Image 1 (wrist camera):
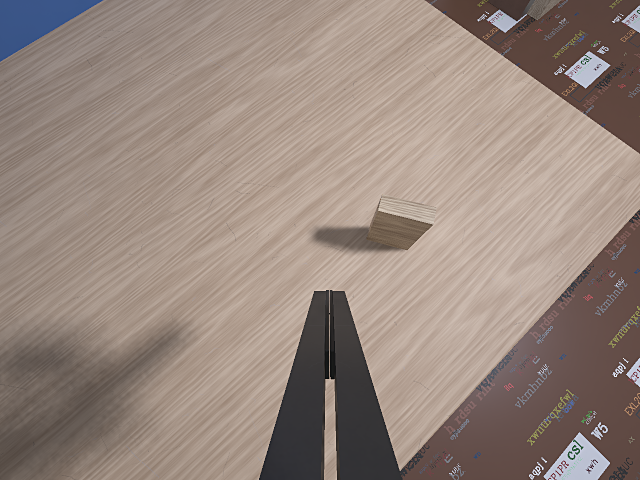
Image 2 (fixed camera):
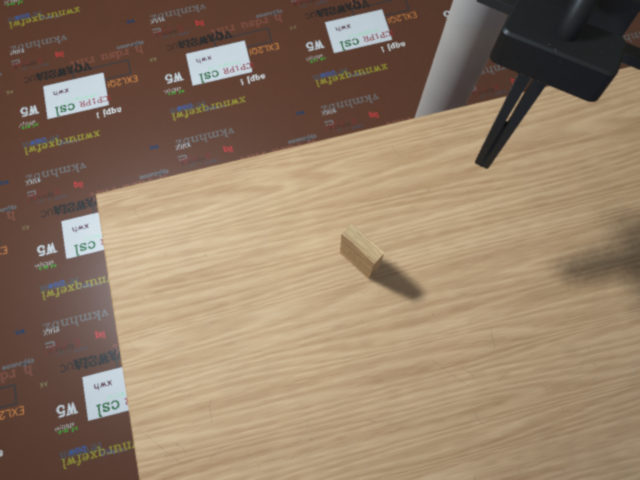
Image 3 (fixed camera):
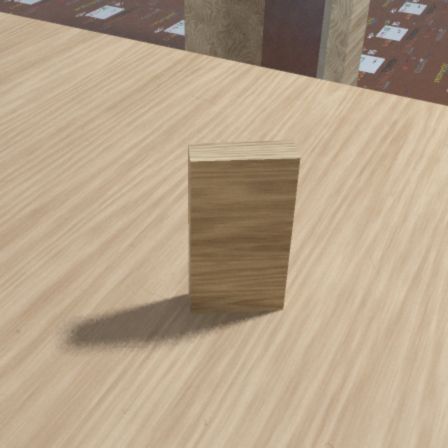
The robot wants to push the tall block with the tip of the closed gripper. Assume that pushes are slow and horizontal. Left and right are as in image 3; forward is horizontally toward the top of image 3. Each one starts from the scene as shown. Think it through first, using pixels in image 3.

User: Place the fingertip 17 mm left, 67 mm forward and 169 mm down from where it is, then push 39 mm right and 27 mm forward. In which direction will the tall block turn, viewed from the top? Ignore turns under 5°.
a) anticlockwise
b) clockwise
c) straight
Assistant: Center of mass: (239, 232)
Path: (134, 323) to (223, 283)
The line of the push goes through the center of mass.
The fingertip meets that side 61° from head-on, so it slides along it, and the force ends up left of the center of mass.
That turns it clockwise.
Answer: b

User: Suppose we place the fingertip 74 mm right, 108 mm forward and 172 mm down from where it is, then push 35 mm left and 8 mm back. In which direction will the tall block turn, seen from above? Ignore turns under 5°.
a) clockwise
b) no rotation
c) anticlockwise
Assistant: Center of mass: (239, 232)
Path: (330, 270) to (259, 280)
Looking along the push, its line passes 1 mm left of the center of mass.
That leaves almost no lever to turn it.
Answer: b
